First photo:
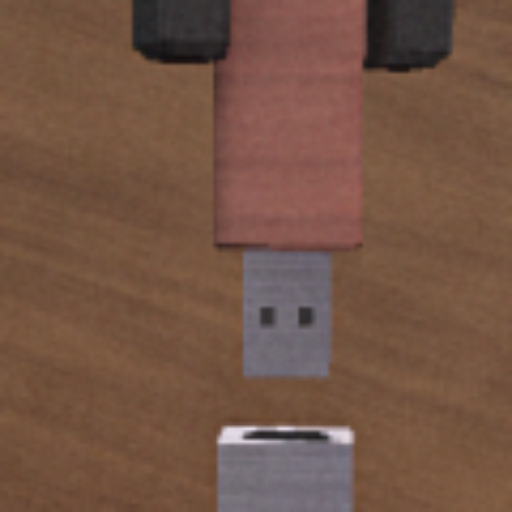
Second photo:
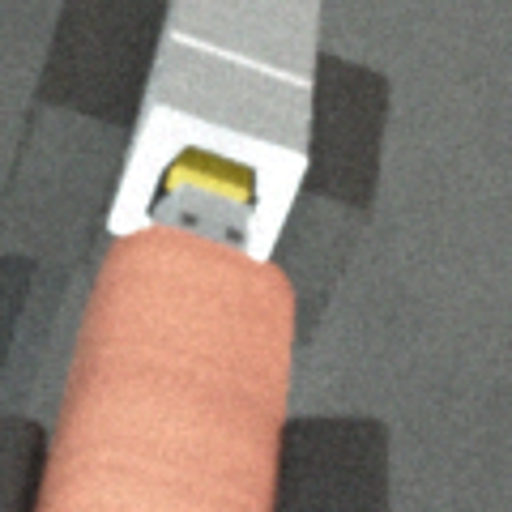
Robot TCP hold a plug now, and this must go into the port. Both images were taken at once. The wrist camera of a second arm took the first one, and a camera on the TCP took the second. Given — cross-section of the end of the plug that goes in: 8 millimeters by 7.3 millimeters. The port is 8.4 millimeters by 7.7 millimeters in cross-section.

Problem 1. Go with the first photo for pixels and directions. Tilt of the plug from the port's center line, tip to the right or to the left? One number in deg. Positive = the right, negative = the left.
0.0
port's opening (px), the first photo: (286, 435)
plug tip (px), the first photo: (287, 374)
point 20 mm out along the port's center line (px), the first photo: (287, 226)
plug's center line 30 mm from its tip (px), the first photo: (288, 59)
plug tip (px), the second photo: (201, 230)
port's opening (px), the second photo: (207, 194)
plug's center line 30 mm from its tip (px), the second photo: (164, 453)
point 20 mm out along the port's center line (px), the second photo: (185, 325)
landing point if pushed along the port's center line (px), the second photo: (207, 194)
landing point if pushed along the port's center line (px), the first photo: (286, 435)
